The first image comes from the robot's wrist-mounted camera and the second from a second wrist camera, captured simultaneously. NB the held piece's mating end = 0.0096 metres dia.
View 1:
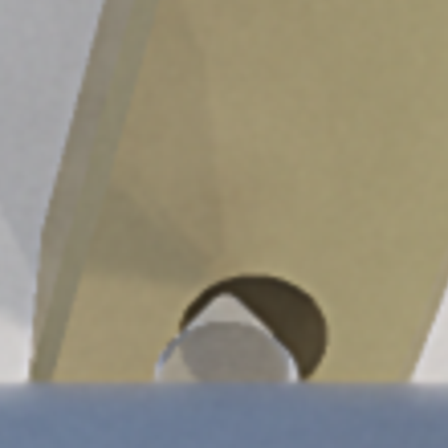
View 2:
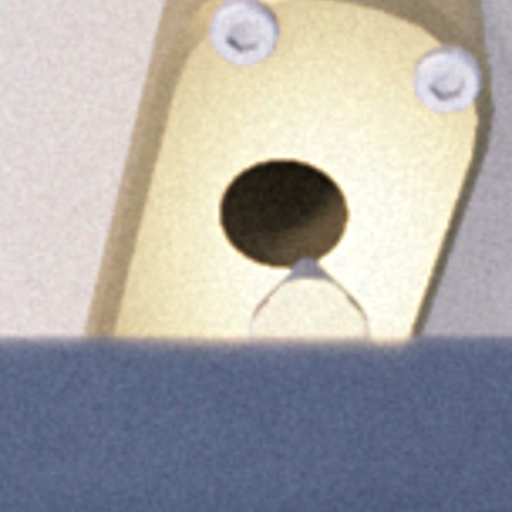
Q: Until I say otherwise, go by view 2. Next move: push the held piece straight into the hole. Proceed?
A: Not yet. Shift the held piece 2.1 mm left and 3.8 mm towards the camera. Then slide it straight in.

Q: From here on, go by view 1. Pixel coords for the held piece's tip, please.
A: [225, 309]

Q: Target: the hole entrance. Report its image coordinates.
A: [253, 337]

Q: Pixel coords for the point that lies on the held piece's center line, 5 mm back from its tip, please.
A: [225, 350]

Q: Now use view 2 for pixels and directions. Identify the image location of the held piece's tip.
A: [308, 270]

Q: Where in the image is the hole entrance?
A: [284, 214]

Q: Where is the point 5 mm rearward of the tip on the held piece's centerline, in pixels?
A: [308, 304]

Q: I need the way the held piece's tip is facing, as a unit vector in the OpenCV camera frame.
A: [-0.01, -0.60, 0.80]

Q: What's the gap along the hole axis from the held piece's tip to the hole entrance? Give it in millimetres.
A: 2.3 mm

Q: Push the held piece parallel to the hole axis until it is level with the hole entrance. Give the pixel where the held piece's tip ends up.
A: [308, 255]

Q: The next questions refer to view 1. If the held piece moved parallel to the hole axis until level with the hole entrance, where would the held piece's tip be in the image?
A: [225, 292]
